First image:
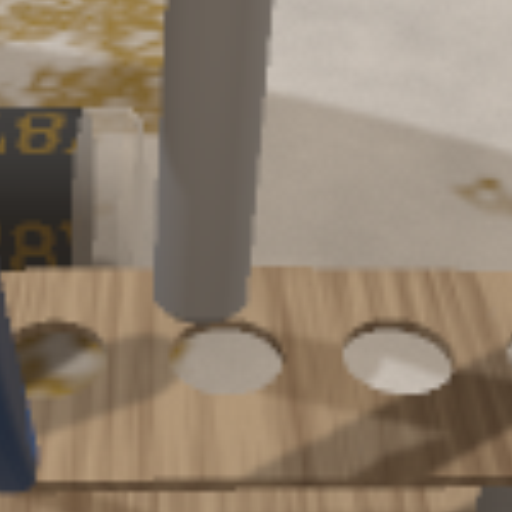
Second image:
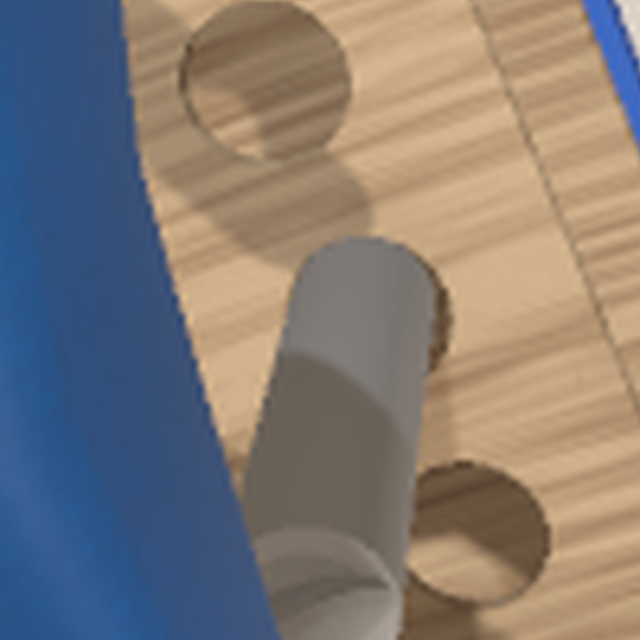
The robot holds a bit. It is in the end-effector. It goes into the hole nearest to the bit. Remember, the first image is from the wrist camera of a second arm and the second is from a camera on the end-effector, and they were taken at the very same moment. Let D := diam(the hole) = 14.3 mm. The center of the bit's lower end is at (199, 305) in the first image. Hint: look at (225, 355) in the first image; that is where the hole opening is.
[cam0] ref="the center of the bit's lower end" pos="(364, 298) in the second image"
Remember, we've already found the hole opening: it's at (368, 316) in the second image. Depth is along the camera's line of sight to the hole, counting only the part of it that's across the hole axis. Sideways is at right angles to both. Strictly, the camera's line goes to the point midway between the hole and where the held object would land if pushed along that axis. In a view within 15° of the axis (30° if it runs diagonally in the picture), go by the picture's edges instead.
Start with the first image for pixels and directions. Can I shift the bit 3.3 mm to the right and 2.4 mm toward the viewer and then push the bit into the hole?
Not yet. Tilt the bit's rear end 10.1° toward the viewer, pivoting on its leading end. Then make that move, and guide it straight in.
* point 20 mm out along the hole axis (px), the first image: (231, 222)
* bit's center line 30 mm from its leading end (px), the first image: (214, 69)
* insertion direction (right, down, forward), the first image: [-0.05, 0.65, 0.75]
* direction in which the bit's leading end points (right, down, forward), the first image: [-0.08, 0.78, 0.63]
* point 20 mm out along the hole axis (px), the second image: (306, 414)
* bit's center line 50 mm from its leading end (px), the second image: (313, 571)
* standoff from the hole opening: 5.9 mm
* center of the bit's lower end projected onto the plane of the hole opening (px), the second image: (381, 273)
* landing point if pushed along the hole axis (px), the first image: (199, 341)

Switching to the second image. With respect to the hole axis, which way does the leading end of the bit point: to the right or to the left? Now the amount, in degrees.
left, 7.6°

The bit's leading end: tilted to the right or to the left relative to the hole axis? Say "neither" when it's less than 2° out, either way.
left
